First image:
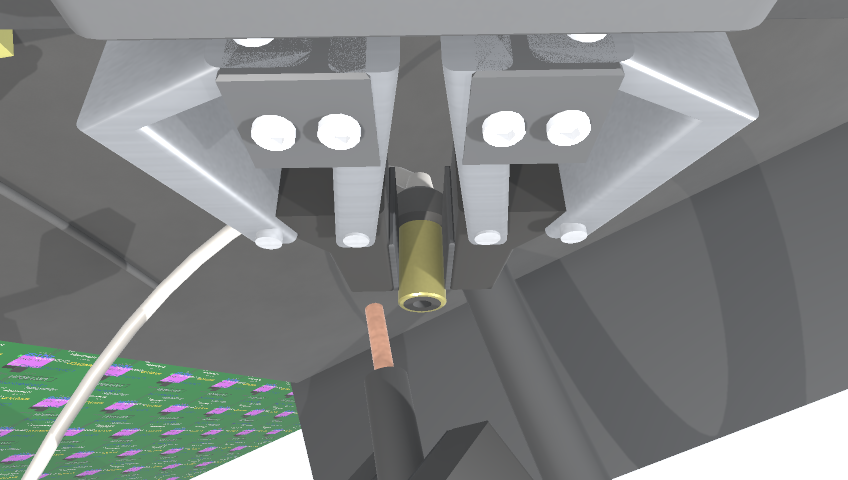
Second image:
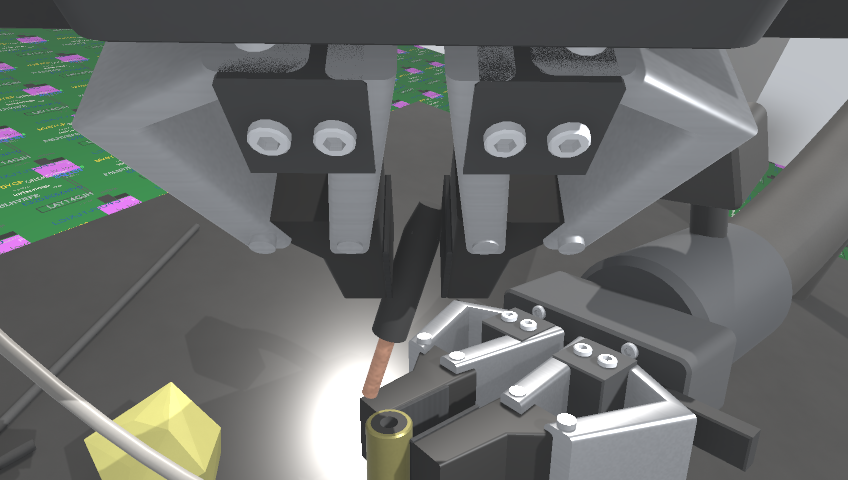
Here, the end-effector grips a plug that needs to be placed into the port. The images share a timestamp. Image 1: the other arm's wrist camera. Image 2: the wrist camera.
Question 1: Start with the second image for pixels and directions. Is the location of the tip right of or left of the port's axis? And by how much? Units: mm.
5 mm left
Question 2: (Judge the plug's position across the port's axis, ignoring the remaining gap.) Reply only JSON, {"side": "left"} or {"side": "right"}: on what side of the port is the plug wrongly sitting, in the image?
{"side": "left"}
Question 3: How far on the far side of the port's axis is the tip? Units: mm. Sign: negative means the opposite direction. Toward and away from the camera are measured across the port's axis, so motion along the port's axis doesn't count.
10
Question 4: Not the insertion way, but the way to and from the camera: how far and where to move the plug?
10 mm closer to the camera
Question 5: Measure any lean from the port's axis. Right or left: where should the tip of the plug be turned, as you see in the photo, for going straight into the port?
right
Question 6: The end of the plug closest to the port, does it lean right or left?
It leans left.
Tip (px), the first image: (373, 306)
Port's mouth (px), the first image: (422, 304)
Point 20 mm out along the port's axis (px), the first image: (424, 393)
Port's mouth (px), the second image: (389, 422)
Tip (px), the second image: (368, 395)
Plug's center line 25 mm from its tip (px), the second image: (397, 307)
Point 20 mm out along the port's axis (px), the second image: (388, 345)
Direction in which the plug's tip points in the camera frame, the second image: [-0.30, 0.91, 0.27]
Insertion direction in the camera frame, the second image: [-0.01, 0.95, 0.30]
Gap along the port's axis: 1 mm
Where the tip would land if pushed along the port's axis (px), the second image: (368, 398)
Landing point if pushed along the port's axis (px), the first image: (373, 302)
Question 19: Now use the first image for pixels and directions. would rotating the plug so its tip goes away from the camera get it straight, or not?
no
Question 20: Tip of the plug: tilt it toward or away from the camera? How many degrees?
Toward, 14°
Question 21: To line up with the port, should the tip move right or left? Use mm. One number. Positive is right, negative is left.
11
